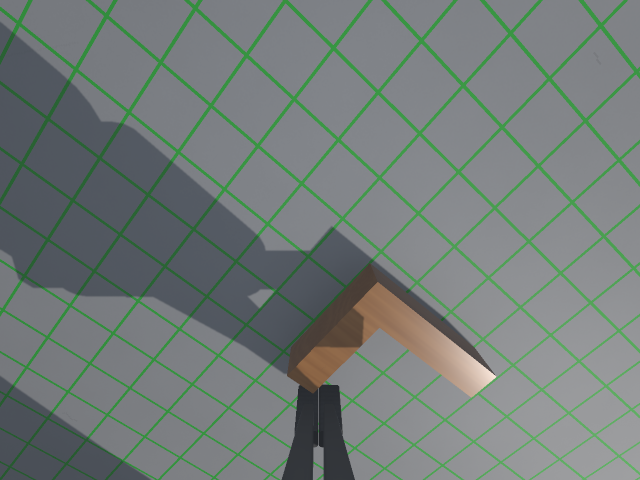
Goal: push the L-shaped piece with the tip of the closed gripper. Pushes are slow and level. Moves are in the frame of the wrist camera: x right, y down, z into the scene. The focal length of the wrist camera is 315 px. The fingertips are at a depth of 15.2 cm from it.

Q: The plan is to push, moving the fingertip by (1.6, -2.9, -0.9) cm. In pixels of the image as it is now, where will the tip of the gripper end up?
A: (354, 337)

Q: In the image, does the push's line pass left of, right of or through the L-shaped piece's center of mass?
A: Left of it

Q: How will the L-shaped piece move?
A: It slides, and turns clockwise by about 15° (seen from above).
